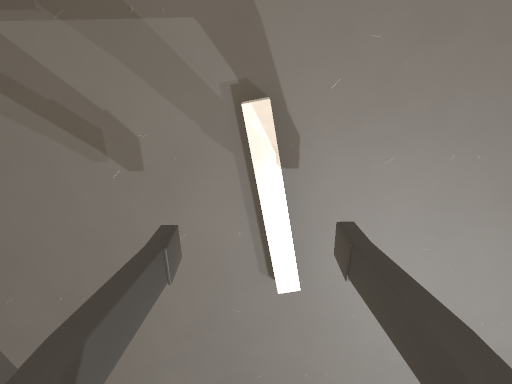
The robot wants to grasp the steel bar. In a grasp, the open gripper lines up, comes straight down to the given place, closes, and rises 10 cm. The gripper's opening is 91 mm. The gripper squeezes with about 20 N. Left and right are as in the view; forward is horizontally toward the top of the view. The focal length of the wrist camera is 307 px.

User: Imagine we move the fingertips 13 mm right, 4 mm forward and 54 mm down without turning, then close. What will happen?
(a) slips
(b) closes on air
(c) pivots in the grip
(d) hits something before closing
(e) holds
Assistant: e

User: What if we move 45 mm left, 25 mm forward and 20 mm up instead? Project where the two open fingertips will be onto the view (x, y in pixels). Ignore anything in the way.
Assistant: (76, 218) and (258, 214)

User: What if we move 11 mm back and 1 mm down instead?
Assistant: (182, 256) and (332, 253)

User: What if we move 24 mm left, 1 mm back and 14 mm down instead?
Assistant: (147, 231) and (291, 229)

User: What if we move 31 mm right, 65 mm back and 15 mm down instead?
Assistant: (236, 309) and (364, 307)

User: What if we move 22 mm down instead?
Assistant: (187, 224) and (326, 221)

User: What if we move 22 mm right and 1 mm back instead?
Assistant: (218, 241) and (372, 238)

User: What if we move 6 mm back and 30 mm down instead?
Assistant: (190, 226) and (323, 223)
